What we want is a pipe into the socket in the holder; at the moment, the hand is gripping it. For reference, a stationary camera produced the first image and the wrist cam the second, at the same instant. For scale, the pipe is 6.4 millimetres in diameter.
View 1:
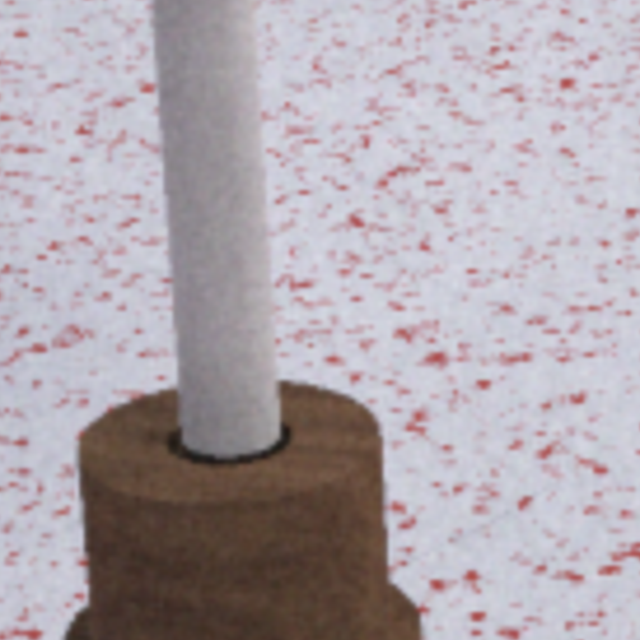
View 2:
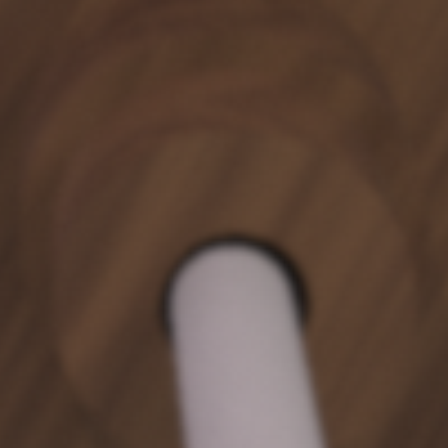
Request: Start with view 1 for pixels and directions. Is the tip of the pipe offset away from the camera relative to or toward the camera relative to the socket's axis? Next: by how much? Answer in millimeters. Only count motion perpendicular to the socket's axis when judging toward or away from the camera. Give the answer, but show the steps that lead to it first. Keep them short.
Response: View 1: leading end at [231, 435], socket at [229, 439]
View 2: leading end at [231, 305], socket at [235, 306]
Let g be the gap along the axis, d the offset away from view 1's camera, and s the offset to the right in view 1
s ≈ 0.1 mm
In view 1 it looks 0.2 mm out along the axis: 0.91 g + 0.41 d = 0.2
In view 2 it looks -0.2 mm across the axis (right is positive): -0.98 d + 0.22 s = -0.2
Solving: g = 0.1 mm, d = 0.2 mm
Answer: away, 0.2 mm
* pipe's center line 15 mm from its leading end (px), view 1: [217, 221]
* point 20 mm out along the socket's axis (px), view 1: [210, 151]
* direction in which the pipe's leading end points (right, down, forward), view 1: [0.03, 0.92, 0.38]
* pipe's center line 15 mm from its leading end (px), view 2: [245, 393]
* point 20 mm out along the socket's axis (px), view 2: [254, 428]
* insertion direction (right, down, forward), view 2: [0.00, -0.18, 0.98]
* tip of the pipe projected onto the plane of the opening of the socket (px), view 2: [231, 304]
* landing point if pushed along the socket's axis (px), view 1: [231, 437]
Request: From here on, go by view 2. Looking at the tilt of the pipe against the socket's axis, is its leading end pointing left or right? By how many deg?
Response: 0°
